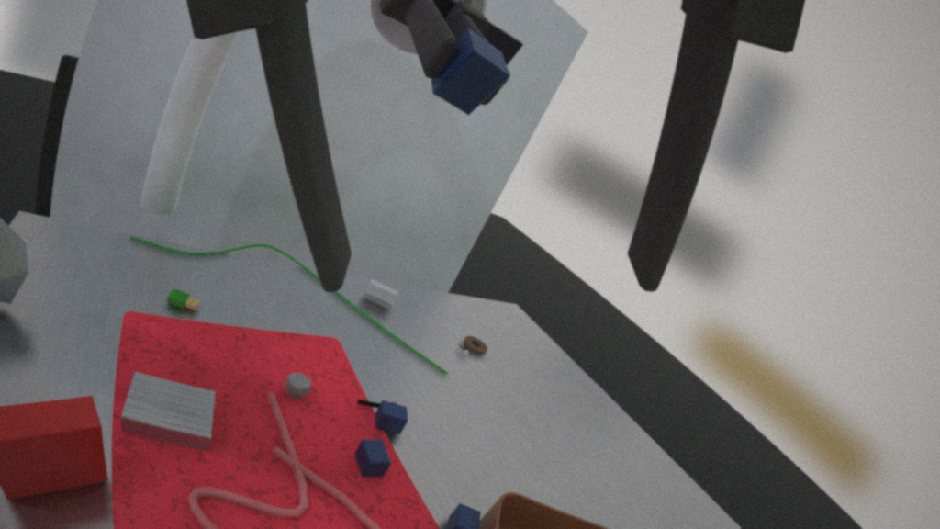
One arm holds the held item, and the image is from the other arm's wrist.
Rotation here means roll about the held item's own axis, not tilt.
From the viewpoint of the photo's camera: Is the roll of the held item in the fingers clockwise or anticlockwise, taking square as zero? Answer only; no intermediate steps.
clockwise
